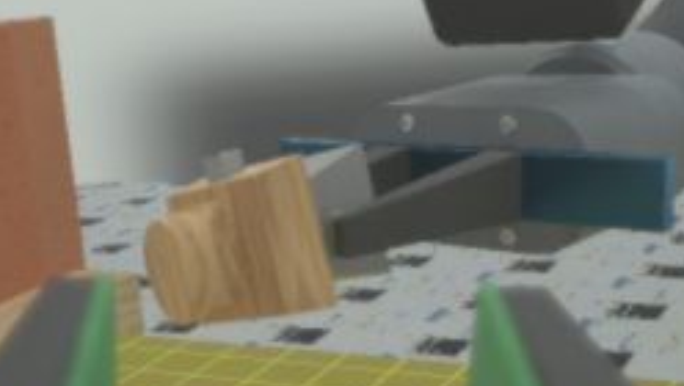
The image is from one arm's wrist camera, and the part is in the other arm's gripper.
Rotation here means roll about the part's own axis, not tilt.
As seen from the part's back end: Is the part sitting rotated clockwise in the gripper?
yes

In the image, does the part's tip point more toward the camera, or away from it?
toward

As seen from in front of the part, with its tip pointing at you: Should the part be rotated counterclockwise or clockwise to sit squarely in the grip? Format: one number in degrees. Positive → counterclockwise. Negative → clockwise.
-13
